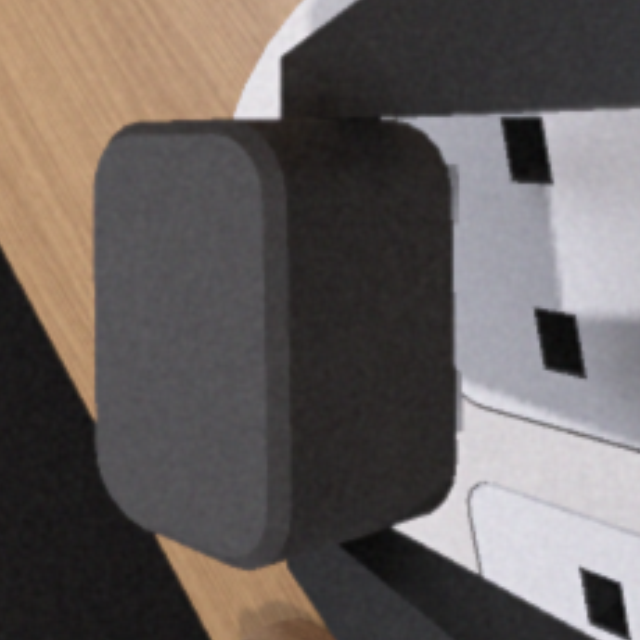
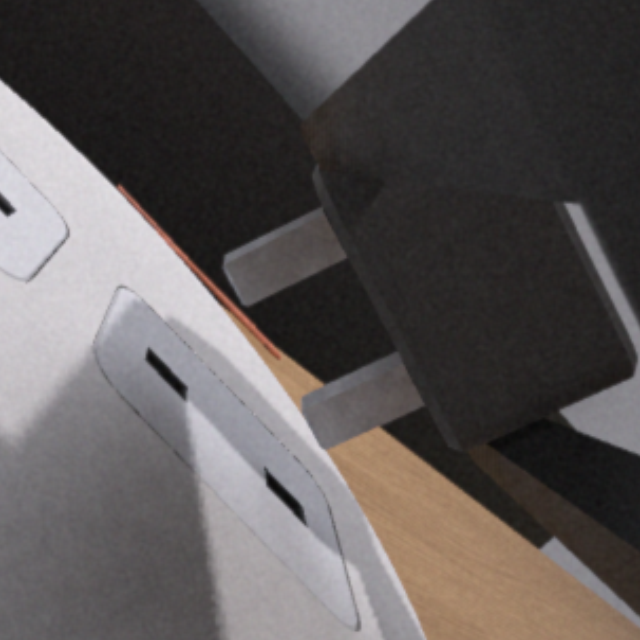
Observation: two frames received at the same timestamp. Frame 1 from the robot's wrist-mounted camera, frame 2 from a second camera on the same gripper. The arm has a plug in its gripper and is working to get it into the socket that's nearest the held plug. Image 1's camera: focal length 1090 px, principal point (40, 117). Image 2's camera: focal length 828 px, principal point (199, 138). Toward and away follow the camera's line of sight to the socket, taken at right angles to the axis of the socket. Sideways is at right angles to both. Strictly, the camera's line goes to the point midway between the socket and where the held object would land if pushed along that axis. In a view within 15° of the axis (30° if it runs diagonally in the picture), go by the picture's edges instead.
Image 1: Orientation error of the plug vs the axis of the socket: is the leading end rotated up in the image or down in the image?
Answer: down
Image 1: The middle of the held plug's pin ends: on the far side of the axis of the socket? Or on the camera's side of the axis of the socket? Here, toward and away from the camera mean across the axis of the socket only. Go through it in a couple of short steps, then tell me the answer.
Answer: Image 1: leading end at (447, 294), socket at (543, 247)
Image 2: leading end at (271, 354), socket at (226, 435)
Let g be the gap along the axis, d the offset away from image 1's camera, and s the offset downward in image 1
s ≈ -0.2 mm
In image 1 it looks 10.9 mm out along the axis: 0.66 g + 0.75 d = 10.9
In image 2 it looks 11.2 mm out along the axis: 0.96 g + 0.18 d - 0.2 s = 11.2
Solving: g = 10.7 mm, d = 5.2 mm
Final answer: far side
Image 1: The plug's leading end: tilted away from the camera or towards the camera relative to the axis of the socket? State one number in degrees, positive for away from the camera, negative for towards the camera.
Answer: 12
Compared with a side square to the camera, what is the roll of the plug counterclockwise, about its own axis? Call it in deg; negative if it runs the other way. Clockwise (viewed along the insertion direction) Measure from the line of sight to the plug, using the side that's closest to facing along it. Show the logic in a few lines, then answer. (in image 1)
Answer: Across its leading end, its midline runs from (444, 163) to (449, 426)
Square to the camera, that would run from (419, 166) to (476, 429)
So it's rolled about 13° clockwise
Final answer: -13
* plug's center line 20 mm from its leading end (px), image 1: (321, 312)
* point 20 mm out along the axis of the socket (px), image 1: (419, 311)
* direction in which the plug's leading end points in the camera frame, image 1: [0.83, 0.00, 0.56]
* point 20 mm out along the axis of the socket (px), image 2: (342, 330)
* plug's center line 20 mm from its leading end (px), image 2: (410, 287)
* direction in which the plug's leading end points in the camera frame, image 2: [-0.88, 0.46, 0.13]
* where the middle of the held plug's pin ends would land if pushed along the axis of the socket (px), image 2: (213, 407)
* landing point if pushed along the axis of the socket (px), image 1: (509, 263)
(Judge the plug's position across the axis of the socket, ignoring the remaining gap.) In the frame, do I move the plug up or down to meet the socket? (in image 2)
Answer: down
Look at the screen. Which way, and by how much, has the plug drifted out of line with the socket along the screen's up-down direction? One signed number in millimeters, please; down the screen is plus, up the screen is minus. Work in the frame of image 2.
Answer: -3.7 mm
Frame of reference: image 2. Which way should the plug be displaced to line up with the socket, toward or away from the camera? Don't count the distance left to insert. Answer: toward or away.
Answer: toward
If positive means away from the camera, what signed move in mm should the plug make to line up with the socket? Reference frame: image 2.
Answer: -3.7 mm
